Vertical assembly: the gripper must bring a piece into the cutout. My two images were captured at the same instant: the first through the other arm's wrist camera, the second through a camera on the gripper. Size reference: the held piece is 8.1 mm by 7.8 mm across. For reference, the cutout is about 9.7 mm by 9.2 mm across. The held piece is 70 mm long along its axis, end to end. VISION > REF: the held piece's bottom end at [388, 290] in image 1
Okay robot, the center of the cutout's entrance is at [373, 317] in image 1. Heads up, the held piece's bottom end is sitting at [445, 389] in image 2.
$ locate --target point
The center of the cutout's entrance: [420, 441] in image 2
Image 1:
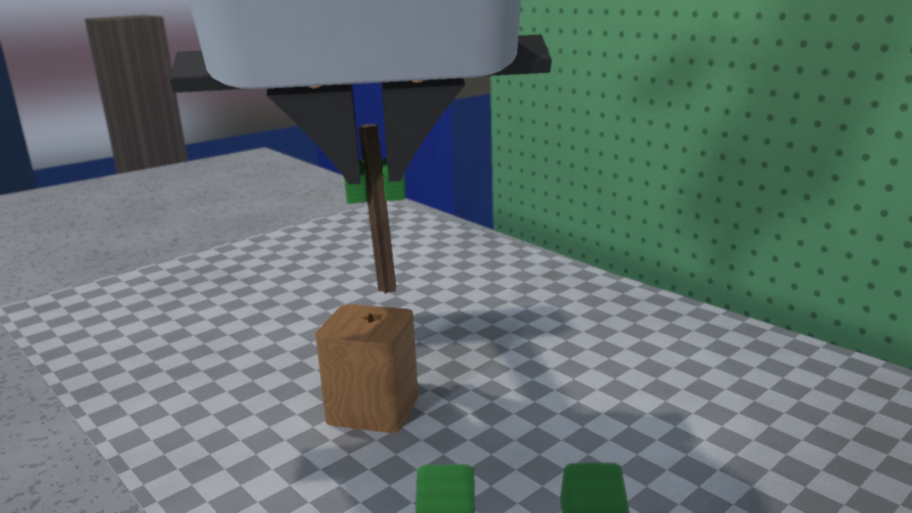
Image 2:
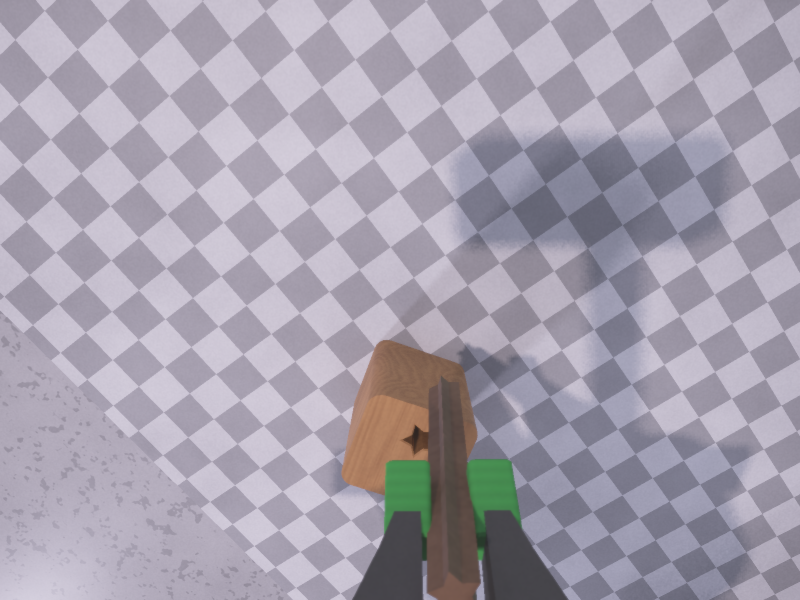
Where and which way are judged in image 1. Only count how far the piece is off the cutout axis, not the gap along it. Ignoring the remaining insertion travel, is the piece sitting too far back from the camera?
Yes.

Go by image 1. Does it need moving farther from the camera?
No.

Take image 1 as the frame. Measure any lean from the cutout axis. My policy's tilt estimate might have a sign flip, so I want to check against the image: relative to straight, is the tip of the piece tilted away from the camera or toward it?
The tip is tilted toward the camera.

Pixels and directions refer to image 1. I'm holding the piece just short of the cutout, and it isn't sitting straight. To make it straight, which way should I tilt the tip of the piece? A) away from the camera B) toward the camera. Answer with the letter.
A

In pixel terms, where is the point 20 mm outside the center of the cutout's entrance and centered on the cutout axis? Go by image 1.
[369, 271]

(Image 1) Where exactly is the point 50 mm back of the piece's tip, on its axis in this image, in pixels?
[374, 175]

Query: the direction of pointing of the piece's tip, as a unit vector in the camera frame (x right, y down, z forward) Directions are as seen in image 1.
[0.08, 0.94, 0.33]

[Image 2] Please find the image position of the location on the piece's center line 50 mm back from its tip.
[451, 509]

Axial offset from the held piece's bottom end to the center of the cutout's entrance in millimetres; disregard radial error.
3 mm

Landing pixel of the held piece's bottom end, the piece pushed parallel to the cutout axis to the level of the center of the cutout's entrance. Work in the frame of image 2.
[444, 383]

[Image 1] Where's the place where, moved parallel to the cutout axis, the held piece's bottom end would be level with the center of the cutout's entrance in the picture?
[388, 297]
